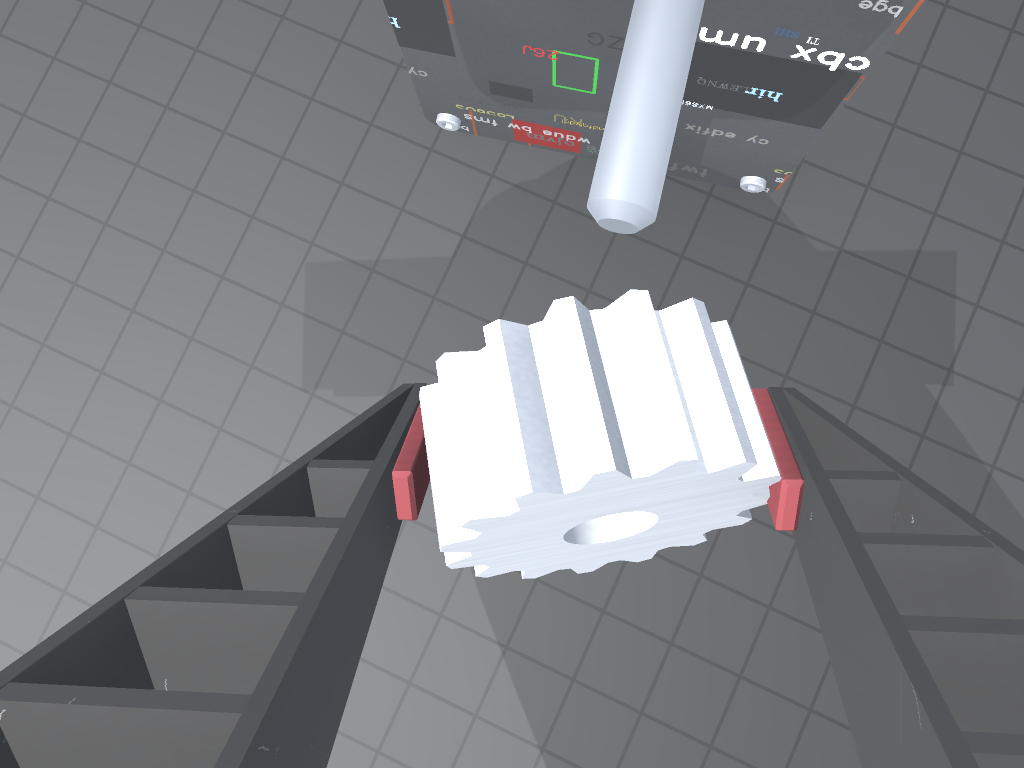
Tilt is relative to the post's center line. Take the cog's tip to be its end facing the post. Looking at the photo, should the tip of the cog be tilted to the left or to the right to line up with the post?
To the right.

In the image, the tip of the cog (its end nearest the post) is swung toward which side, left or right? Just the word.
left

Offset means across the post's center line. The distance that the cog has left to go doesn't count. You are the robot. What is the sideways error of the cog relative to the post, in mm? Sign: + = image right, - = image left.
-0.8 mm

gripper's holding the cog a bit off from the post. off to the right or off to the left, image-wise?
to the left

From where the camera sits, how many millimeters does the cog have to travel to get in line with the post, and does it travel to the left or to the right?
0.8 mm, to the right

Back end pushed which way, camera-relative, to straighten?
Away from the camera.

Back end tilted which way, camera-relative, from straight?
Toward the camera.
